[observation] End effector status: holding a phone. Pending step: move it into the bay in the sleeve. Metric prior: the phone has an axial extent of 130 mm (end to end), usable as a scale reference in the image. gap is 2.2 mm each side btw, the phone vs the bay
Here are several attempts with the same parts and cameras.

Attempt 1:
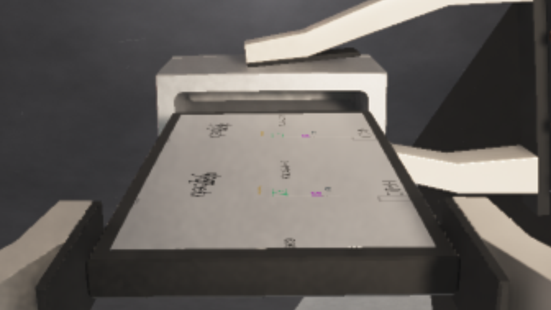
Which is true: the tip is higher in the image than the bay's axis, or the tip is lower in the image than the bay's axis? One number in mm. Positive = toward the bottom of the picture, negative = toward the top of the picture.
0.0

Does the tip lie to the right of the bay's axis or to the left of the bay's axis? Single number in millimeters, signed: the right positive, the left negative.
0.0

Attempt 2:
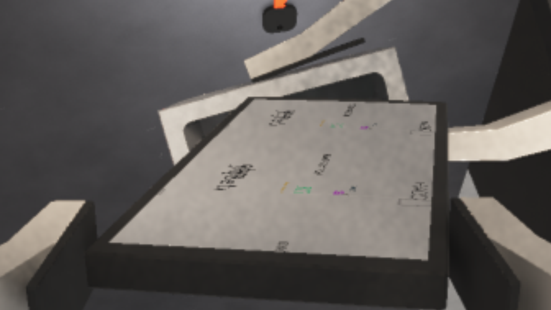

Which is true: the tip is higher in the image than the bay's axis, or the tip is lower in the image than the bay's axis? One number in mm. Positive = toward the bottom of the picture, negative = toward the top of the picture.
-2.2

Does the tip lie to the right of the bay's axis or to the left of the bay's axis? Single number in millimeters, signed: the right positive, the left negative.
19.1

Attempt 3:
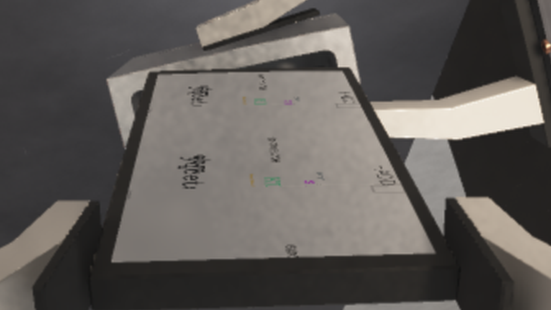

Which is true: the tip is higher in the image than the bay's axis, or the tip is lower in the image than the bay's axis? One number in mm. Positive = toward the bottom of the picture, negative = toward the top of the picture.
-3.8

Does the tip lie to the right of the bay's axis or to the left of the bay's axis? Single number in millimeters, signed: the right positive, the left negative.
5.3

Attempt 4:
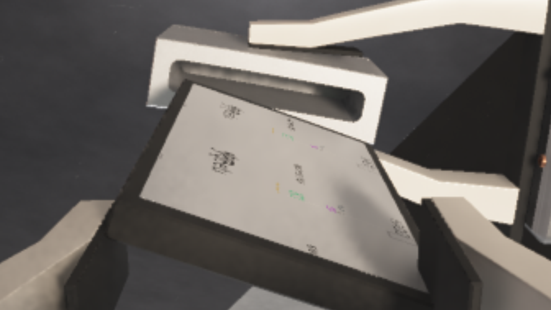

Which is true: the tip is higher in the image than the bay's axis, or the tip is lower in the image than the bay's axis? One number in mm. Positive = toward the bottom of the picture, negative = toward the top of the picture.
5.9

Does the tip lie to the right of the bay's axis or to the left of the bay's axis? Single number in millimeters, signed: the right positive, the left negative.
2.6

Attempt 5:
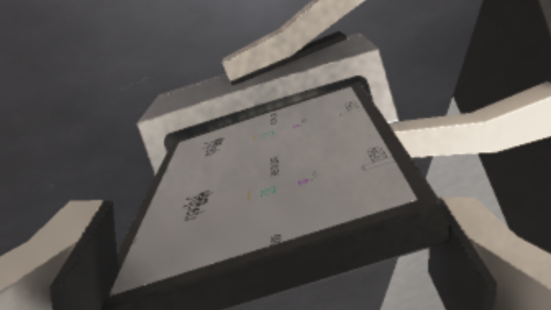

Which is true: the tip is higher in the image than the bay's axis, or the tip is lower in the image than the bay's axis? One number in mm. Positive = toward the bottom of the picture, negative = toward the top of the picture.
0.3

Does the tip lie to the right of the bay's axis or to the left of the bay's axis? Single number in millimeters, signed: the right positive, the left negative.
0.1

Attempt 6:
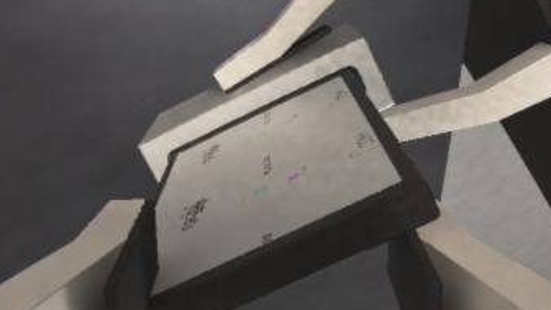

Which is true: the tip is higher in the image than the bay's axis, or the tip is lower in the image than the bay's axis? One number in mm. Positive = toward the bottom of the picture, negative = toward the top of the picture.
-1.0

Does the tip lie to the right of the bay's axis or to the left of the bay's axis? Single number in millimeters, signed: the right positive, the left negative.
-0.6

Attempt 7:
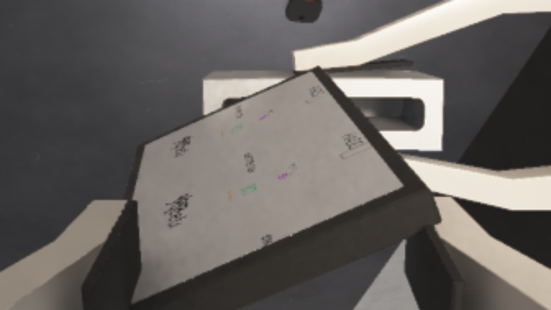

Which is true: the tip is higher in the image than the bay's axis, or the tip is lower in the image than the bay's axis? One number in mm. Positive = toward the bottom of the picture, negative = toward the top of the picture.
-1.0

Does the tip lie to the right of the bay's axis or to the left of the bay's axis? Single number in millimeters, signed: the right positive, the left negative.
-29.9

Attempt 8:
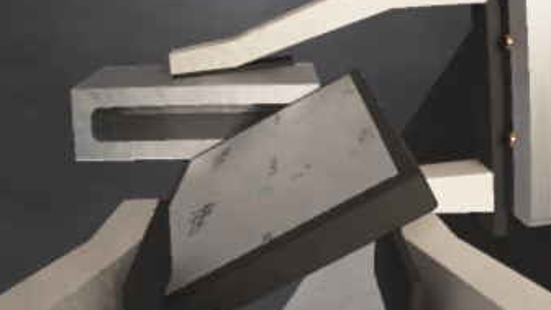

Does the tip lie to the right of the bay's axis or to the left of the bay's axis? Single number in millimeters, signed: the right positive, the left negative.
25.7
